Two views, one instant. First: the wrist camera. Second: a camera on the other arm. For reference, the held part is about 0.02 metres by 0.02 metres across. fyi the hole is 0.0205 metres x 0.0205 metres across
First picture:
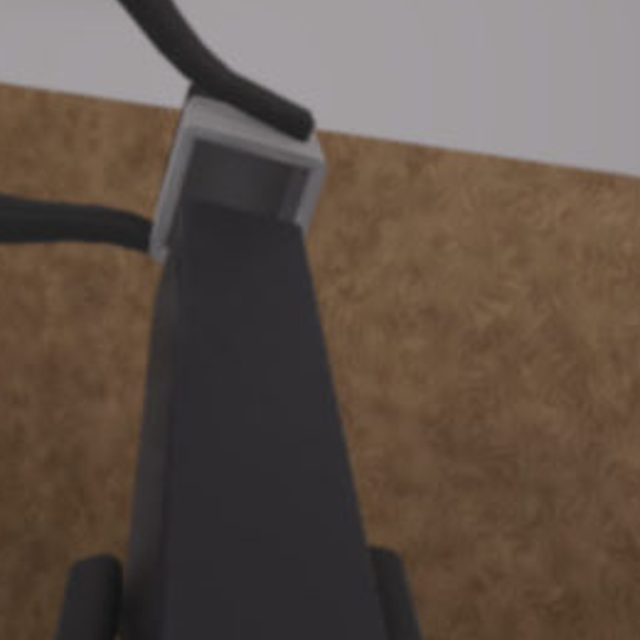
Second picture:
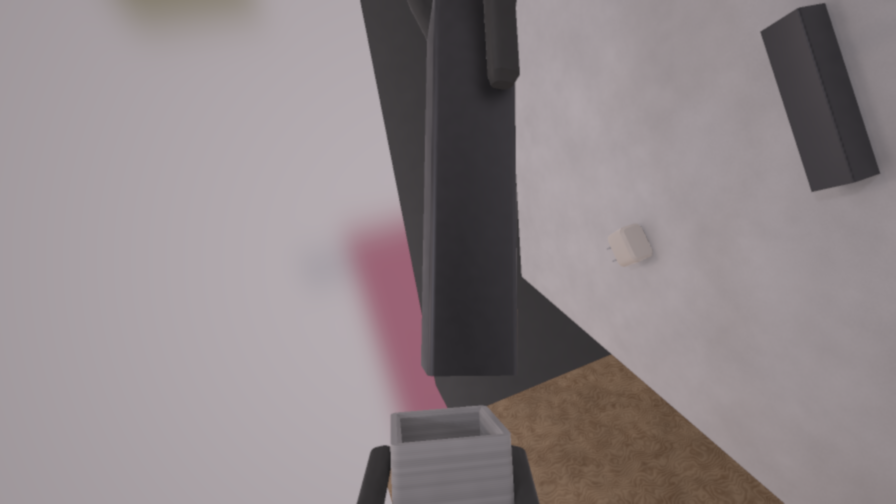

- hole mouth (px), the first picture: (237, 210)
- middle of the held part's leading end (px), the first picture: (227, 266)
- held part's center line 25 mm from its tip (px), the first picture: (230, 347)
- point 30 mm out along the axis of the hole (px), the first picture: (240, 281)
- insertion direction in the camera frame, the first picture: [-0.02, -0.23, 0.97]
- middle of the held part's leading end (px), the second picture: (465, 369)
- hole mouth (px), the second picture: (444, 422)
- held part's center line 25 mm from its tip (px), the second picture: (466, 264)
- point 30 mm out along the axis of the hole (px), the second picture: (439, 293)
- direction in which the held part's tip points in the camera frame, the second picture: [-0.01, 0.99, -0.12]
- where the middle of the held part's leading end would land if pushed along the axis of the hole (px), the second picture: (468, 421)
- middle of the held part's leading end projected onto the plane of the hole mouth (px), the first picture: (227, 239)
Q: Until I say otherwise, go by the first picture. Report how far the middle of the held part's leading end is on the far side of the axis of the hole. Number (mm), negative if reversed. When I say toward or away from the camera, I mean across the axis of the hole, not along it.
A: +5.2
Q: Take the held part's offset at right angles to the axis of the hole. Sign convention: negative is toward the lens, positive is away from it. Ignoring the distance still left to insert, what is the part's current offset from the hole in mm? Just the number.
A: 5.2
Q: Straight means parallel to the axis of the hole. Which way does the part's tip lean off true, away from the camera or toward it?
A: Toward
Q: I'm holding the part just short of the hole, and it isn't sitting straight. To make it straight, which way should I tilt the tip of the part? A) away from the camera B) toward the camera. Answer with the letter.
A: A
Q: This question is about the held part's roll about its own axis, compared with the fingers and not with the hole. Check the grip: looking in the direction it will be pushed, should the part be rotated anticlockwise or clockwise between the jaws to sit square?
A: It should be rotated anticlockwise between the jaws.
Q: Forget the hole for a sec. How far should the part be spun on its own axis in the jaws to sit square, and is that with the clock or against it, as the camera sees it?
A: 17 degrees against the clock
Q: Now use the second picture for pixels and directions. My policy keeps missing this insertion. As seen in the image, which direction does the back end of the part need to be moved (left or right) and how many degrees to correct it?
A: Left, 3 degrees
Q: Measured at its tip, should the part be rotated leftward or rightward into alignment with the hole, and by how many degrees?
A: Rightward, 3°
